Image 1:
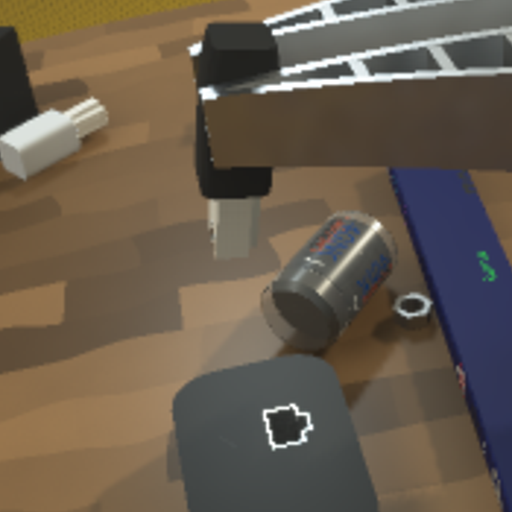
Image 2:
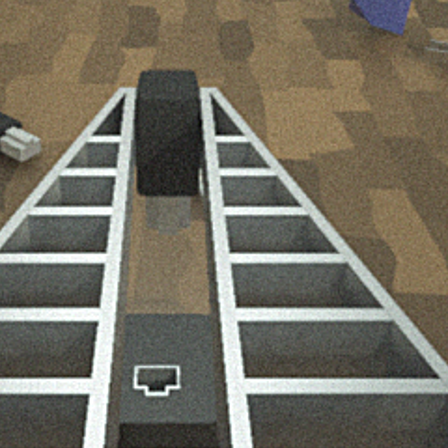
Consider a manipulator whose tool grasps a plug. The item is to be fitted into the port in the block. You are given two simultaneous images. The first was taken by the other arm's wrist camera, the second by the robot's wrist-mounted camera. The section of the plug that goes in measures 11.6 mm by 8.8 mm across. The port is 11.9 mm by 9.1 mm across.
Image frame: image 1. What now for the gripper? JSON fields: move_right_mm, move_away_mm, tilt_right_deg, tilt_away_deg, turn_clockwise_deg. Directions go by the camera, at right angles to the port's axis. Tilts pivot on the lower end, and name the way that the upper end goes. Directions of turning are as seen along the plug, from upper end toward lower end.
{"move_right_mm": 4.9, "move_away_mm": -3.0, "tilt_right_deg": -11, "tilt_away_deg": 0, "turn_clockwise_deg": 0}
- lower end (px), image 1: [228, 243]
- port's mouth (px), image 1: [284, 426]
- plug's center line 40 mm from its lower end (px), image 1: [239, 64]
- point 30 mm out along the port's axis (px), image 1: [267, 326]
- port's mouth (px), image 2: [157, 377]
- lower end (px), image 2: [168, 219]
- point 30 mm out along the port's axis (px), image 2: [156, 294]
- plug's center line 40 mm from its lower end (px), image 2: [167, 103]
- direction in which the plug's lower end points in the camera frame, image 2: [0.00, 0.84, 0.55]
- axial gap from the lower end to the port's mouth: 51 mm
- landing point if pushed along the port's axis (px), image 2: [168, 364]
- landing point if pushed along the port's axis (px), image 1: [261, 421]
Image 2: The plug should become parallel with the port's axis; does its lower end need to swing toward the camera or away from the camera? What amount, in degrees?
toward, 10.7°
